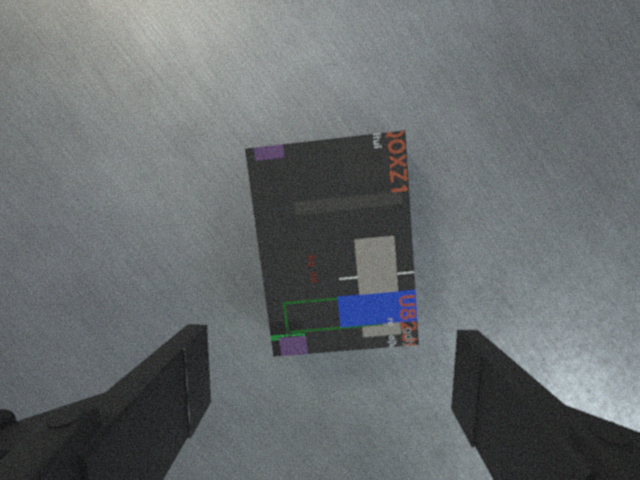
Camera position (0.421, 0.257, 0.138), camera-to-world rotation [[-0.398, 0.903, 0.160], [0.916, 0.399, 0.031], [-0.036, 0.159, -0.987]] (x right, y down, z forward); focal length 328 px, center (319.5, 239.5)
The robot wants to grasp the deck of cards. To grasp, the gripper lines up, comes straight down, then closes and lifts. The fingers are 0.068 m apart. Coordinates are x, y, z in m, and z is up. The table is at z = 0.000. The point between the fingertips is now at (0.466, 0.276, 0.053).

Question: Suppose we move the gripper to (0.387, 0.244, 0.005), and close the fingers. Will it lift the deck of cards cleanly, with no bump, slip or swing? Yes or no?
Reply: No

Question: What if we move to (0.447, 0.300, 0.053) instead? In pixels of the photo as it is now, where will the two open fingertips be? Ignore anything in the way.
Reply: (312, 338) and (565, 344)

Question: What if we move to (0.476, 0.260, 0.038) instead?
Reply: (171, 346) and (379, 350)
